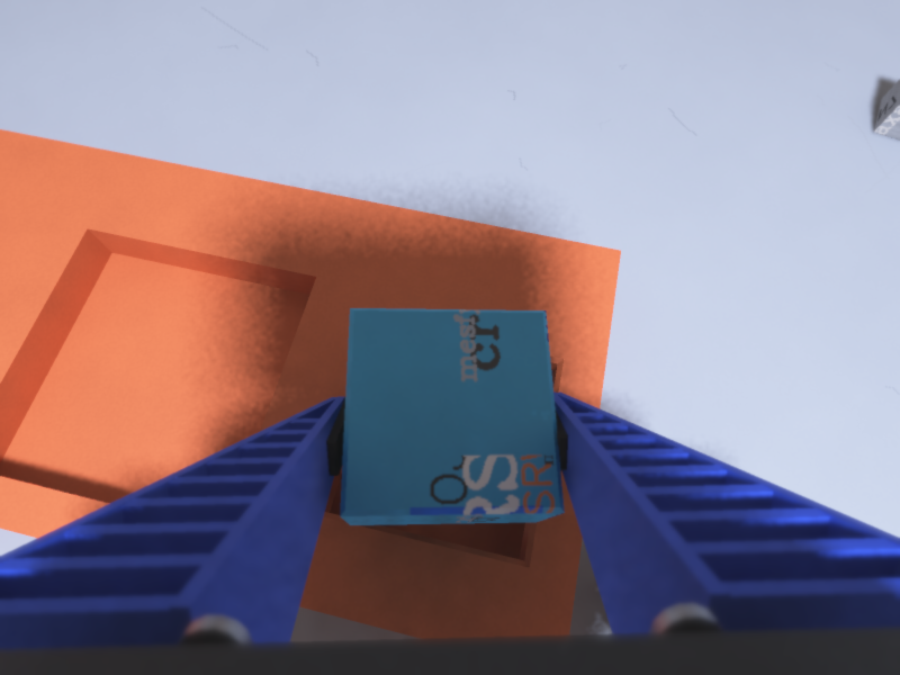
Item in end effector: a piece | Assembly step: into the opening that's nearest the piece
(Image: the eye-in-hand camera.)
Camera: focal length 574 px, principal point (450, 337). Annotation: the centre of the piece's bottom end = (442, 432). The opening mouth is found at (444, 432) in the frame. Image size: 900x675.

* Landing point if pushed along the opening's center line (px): (443, 437)
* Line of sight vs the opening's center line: 13 degrees

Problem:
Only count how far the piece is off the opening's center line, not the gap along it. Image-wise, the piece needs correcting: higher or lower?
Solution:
Higher

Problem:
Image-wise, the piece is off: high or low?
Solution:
Low

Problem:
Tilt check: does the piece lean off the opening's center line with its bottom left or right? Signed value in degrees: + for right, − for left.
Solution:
-5

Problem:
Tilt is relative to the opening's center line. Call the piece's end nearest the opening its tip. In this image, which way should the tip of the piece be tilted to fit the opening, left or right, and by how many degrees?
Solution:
Right, 5 degrees

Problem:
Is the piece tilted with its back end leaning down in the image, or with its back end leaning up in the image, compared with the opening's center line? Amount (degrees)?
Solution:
1 degree down

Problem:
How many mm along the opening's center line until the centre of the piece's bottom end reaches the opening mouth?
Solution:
Hard to tell when looking along the axis: probably 0 to 11 mm. A side view would help.
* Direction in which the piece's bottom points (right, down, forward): [-0.08, 0.37, 0.93]
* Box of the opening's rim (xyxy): [317, 323, 558, 560]
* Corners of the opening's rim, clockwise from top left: (375, 323), (558, 362), (524, 560), (317, 509)

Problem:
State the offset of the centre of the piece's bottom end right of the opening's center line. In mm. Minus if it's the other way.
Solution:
-0.2
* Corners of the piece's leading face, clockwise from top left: (361, 353), (519, 354), (531, 518), (355, 521)

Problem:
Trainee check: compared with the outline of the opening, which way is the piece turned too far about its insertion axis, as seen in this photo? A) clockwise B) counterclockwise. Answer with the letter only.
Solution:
B
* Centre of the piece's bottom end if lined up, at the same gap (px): (444, 426)
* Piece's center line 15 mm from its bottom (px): (448, 415)
